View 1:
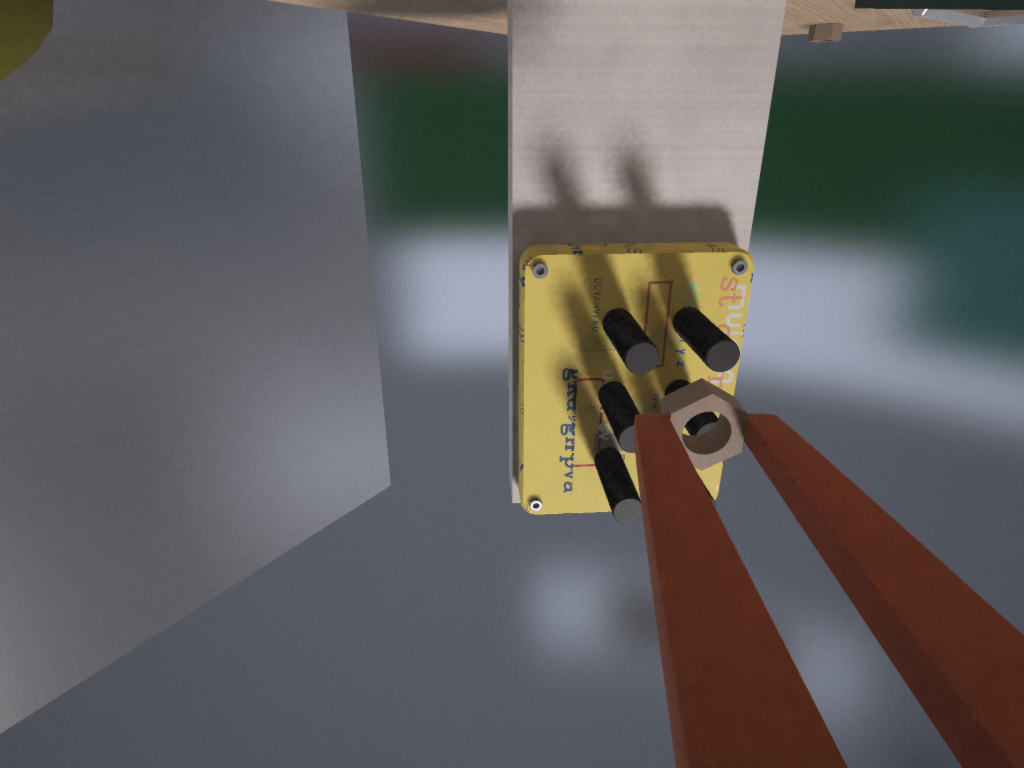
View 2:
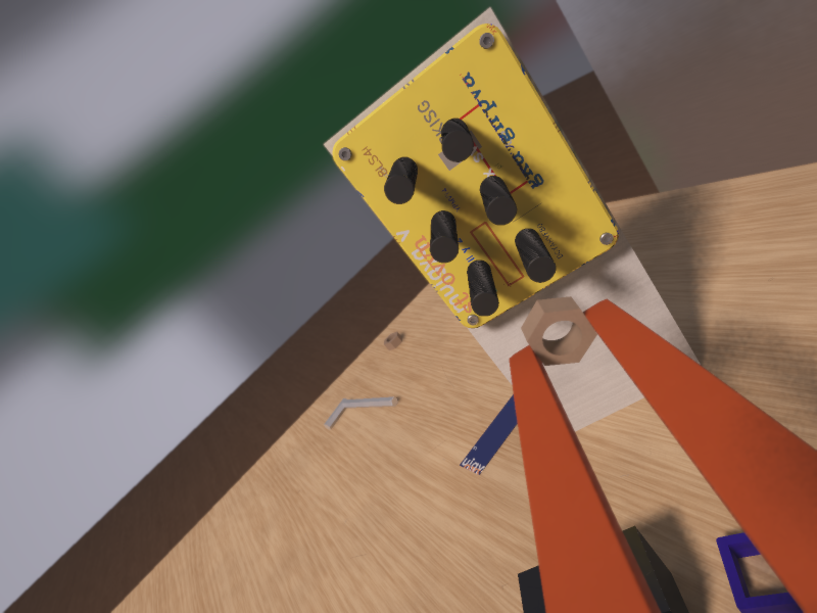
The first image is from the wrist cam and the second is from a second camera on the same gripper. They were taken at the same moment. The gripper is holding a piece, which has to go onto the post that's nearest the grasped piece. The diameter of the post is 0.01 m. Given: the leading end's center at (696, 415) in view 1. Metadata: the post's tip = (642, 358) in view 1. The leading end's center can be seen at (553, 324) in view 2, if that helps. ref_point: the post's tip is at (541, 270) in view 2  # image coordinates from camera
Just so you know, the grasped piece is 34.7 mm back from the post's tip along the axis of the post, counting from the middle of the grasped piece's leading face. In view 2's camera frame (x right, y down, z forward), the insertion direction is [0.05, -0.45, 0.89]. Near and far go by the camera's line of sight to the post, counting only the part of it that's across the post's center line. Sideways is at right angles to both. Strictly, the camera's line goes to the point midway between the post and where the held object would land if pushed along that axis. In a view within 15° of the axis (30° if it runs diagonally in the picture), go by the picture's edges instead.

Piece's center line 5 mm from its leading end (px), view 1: (702, 425)
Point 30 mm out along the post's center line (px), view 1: (675, 406)
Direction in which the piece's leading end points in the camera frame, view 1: [0.00, -0.41, 0.91]
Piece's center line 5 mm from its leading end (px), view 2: (558, 332)
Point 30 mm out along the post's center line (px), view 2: (560, 310)
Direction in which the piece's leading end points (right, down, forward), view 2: [0.00, -0.41, 0.91]
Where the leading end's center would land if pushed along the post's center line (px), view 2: (532, 275)
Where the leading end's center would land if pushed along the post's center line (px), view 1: (654, 358)

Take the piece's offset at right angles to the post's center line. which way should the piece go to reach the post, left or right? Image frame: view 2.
right

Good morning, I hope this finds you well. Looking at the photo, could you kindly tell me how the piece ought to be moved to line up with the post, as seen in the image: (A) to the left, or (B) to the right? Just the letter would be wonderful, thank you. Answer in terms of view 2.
B

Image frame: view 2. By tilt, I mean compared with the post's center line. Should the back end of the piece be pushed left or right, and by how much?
Left, 4°

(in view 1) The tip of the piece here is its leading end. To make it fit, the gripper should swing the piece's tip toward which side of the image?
Left
